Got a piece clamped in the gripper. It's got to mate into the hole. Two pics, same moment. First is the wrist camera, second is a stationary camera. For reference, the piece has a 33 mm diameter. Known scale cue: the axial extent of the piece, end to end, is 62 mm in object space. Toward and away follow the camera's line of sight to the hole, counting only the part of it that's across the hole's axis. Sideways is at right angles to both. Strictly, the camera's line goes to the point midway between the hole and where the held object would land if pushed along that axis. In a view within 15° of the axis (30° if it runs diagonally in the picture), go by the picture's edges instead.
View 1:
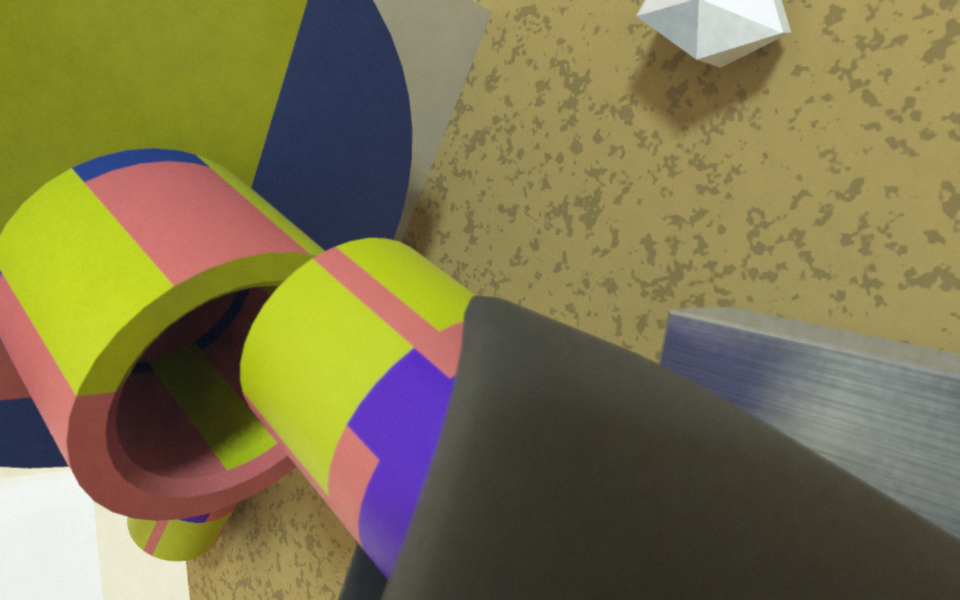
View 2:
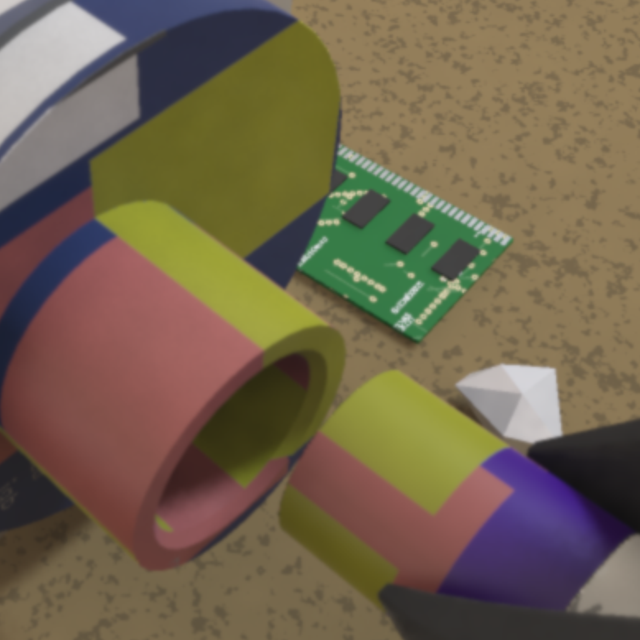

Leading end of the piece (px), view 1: x=345, y=337
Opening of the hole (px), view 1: x=245, y=393
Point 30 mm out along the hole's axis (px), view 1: x=358, y=528
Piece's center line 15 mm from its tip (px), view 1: x=406, y=395
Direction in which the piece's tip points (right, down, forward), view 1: [-0.66, -0.50, 0.57]
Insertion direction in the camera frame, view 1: [-0.67, -0.51, 0.54]
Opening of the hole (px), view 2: x=244, y=451
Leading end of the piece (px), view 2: x=342, y=451
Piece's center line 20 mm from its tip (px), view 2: x=441, y=525
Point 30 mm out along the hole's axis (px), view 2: x=390, y=575
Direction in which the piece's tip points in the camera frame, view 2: [-0.69, -0.51, 0.51]
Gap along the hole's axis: 8.5 mm
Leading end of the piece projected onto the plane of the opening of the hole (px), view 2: x=304, y=420
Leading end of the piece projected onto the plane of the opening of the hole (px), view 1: x=314, y=308

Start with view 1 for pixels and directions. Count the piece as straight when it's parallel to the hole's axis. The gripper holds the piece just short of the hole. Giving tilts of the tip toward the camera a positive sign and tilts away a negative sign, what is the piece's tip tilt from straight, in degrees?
-2°

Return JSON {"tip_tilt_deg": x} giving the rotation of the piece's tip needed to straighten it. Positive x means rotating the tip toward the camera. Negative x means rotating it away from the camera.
{"tip_tilt_deg": 2}

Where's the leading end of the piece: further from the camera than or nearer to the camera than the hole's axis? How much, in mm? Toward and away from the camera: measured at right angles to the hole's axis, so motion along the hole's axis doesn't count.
4.3 mm nearer

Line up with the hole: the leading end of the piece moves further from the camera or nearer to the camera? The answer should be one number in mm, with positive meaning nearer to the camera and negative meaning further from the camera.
-4.3

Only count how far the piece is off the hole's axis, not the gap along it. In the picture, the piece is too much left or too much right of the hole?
Too much right

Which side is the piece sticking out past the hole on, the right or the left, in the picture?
right

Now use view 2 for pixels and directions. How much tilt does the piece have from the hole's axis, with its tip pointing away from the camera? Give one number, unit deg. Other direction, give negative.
1

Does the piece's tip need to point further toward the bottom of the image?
No

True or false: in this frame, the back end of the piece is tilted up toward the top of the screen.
True
